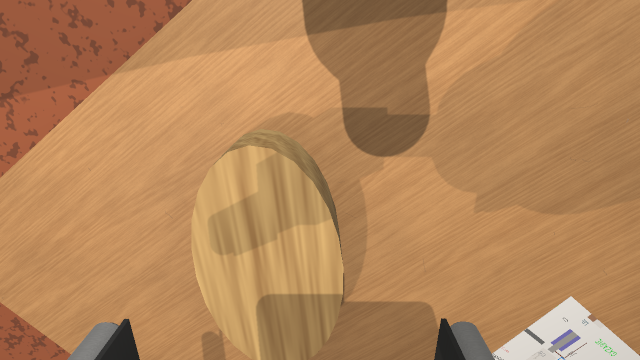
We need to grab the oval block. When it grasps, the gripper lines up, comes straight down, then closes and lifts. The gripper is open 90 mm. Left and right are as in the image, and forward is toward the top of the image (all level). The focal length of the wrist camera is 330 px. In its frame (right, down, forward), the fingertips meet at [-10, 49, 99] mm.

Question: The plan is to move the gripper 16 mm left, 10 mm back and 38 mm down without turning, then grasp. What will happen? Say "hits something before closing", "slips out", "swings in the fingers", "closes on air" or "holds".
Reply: closes on air

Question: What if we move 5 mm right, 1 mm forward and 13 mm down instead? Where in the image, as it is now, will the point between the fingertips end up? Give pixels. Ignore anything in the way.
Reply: [303, 307]

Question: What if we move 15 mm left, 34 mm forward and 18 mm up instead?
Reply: [201, 290]

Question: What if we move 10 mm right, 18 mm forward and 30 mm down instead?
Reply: [318, 236]

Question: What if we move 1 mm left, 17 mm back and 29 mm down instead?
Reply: [291, 314]
